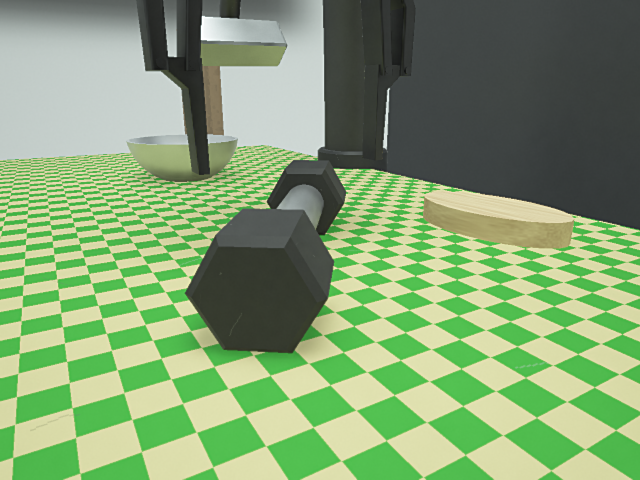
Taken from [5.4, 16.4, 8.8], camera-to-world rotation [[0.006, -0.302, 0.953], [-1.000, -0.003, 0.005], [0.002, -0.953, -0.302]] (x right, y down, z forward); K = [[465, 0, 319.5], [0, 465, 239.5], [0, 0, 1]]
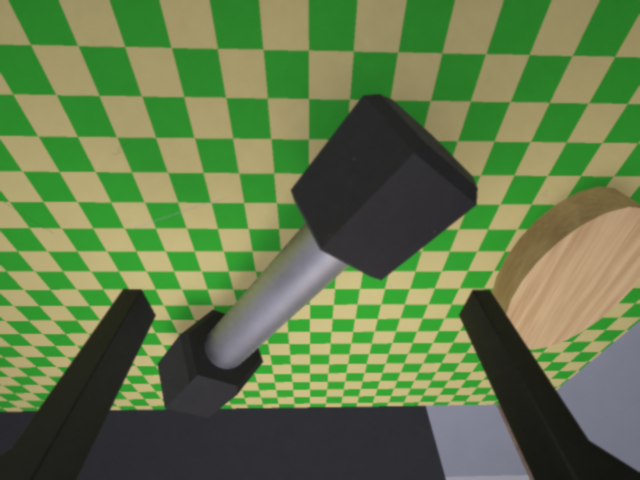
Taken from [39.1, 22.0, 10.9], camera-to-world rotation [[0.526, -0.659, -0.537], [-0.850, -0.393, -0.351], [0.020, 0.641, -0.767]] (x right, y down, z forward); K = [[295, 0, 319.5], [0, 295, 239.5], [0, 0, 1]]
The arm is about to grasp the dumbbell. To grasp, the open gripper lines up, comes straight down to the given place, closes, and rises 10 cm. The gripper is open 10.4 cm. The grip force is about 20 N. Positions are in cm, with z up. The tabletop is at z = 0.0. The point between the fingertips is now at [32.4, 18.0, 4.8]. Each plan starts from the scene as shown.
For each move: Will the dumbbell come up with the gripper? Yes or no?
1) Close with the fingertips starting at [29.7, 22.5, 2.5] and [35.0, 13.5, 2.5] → No
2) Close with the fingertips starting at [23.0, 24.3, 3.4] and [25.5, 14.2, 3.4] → No
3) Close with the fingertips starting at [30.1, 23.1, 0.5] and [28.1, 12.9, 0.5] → Yes
